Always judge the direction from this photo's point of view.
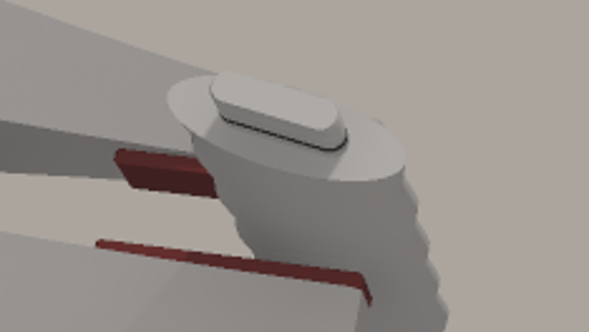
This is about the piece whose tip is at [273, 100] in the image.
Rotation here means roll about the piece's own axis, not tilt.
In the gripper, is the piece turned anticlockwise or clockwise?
clockwise
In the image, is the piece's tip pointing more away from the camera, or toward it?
toward
